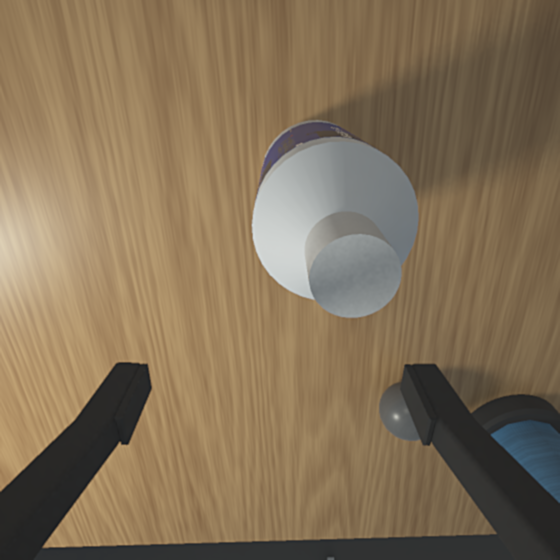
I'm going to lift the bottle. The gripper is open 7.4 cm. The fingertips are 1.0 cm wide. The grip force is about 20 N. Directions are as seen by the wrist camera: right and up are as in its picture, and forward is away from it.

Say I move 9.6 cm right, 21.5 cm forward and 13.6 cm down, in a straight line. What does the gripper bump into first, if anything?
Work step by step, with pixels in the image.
Path of the gripper's tip: [276, 375] to [393, 476]
Height above the table: 17.2 cm to 3.8 cm
Nothing is in the way.
Answer: Nothing
